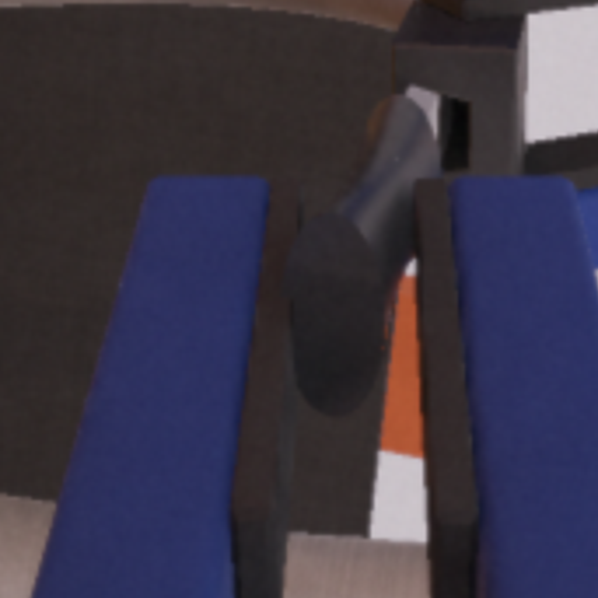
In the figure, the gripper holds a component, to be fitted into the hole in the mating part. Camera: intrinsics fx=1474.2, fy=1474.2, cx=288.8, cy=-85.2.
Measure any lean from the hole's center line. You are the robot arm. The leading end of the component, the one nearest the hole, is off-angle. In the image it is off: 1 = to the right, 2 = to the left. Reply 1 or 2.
1
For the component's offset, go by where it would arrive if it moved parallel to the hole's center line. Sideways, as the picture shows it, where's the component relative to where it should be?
Too far left
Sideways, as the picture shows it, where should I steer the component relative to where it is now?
Further right
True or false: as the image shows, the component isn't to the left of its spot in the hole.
False
